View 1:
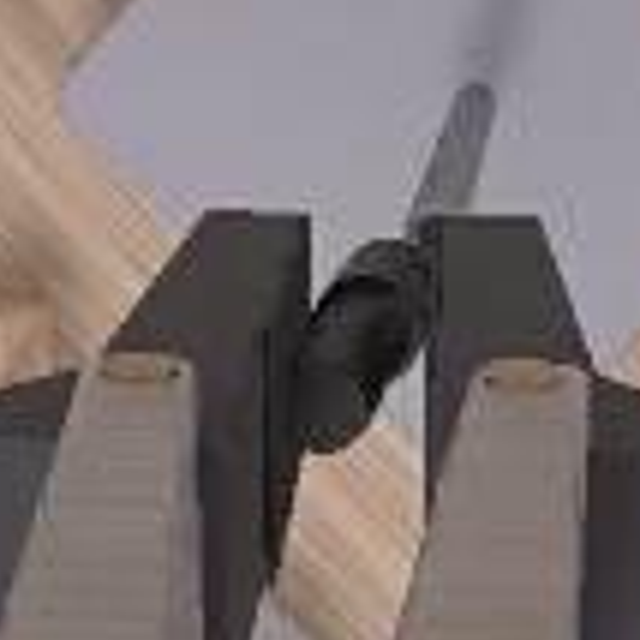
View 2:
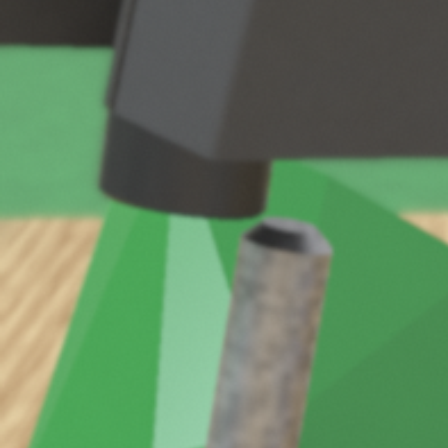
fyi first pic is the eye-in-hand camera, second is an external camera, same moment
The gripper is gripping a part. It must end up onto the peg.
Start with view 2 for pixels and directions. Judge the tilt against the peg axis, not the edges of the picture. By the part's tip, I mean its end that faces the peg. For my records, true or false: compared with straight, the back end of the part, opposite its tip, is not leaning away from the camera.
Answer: False

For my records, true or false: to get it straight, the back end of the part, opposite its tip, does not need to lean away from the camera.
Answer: True

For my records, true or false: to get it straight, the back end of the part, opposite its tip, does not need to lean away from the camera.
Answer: True

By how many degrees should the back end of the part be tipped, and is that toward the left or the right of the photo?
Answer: 1.6°, toward the right.

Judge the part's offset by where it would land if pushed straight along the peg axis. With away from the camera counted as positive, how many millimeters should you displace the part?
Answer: 1 mm

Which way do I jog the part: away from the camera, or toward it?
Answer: away

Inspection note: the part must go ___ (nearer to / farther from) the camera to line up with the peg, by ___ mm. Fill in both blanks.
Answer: Farther from, 1 mm

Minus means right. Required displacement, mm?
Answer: -6 mm
